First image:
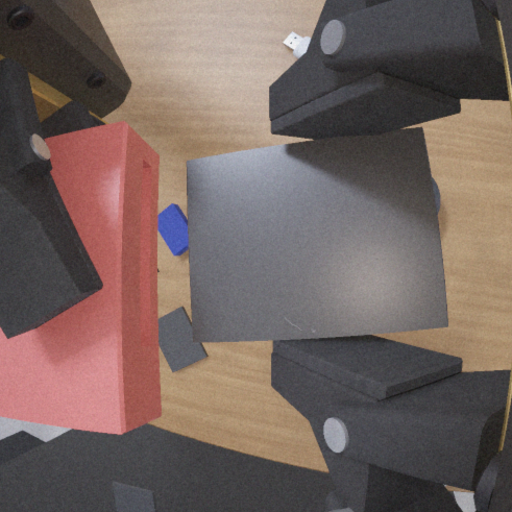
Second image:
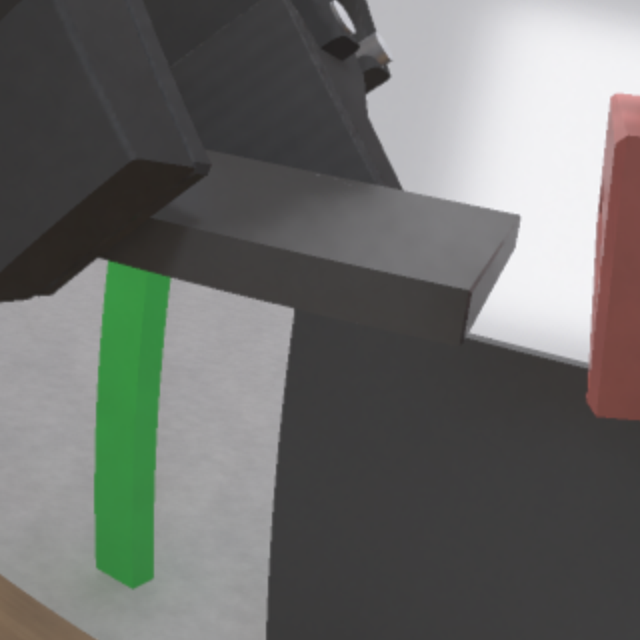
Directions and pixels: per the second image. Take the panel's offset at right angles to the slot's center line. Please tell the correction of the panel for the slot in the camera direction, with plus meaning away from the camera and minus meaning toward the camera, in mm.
-1 mm

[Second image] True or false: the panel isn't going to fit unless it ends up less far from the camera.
True

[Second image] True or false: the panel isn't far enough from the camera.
False

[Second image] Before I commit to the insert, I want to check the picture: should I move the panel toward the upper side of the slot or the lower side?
Move it toward the upper side in the picture.

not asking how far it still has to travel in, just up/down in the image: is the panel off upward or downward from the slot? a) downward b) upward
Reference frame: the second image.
a

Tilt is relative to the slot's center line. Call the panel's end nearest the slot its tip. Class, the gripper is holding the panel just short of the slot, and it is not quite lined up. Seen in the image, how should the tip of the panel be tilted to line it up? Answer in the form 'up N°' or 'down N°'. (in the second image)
up 6°

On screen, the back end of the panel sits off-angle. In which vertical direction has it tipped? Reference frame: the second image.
Up
